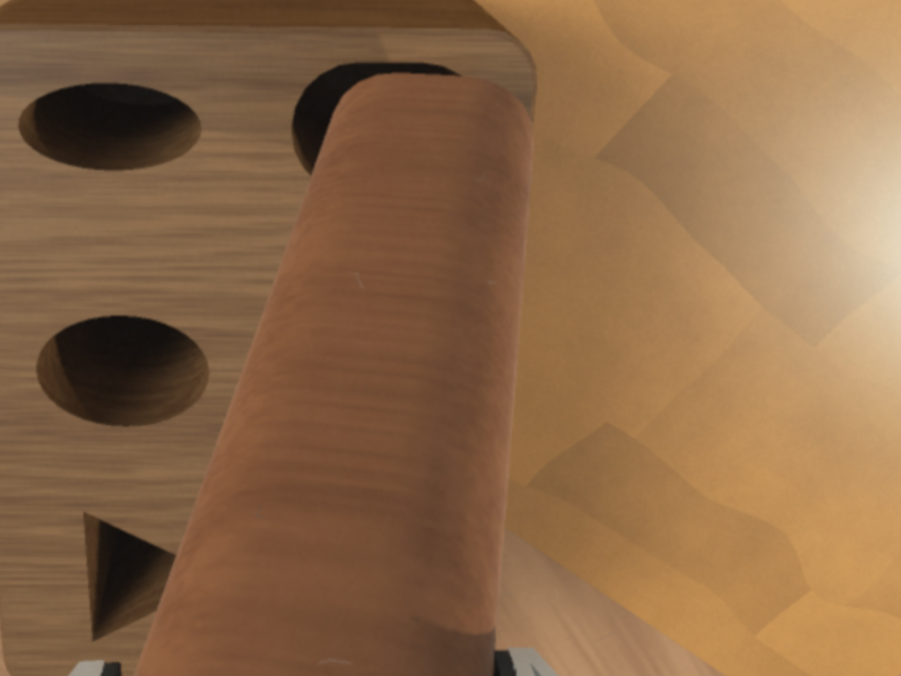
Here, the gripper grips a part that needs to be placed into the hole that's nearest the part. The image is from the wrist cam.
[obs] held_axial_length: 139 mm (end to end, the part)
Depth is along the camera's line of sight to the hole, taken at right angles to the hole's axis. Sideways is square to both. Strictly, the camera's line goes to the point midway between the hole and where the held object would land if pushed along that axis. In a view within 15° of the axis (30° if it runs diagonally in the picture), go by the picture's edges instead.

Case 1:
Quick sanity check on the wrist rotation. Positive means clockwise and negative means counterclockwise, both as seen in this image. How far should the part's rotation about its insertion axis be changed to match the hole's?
2.2°
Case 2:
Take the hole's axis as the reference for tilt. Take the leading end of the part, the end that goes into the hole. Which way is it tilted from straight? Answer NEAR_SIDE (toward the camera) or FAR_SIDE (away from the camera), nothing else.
NEAR_SIDE
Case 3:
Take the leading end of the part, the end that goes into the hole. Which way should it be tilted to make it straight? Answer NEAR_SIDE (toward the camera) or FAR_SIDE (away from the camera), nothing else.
FAR_SIDE
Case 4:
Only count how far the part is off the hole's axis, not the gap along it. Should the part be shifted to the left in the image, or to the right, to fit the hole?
It should be shifted to the left.
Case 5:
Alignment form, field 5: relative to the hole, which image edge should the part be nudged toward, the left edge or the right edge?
Left edge
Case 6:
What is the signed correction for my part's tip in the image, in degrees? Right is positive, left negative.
-18.4°
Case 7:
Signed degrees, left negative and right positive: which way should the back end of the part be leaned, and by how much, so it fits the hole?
+18.4°
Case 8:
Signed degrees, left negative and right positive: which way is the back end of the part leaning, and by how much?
-18.4°
